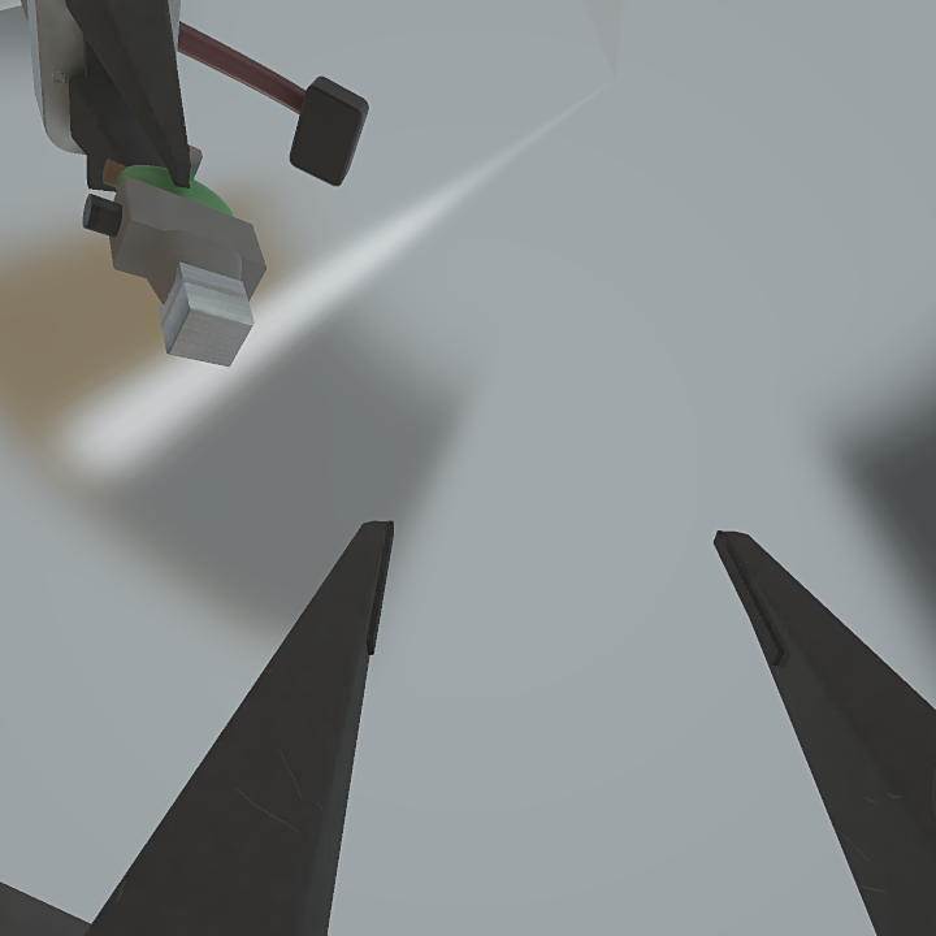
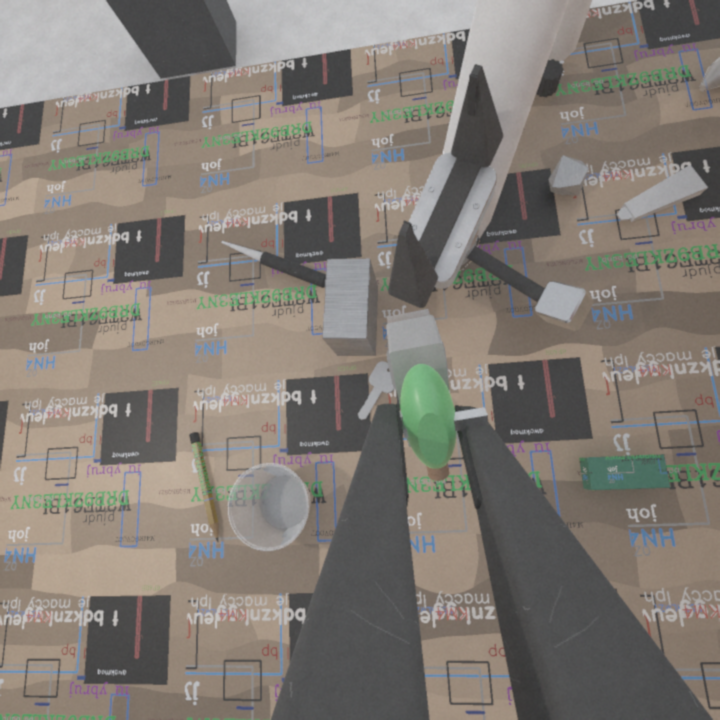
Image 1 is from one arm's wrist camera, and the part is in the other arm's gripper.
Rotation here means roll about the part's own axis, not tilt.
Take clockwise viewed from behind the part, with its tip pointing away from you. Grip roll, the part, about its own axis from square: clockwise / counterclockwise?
counterclockwise
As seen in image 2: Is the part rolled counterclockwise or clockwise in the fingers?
counterclockwise
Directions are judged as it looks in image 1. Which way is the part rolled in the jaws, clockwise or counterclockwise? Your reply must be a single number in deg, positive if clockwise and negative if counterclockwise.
+14
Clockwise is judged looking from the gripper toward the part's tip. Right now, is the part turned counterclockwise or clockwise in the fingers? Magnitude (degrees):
counterclockwise, 14 degrees
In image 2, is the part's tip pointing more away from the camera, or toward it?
away
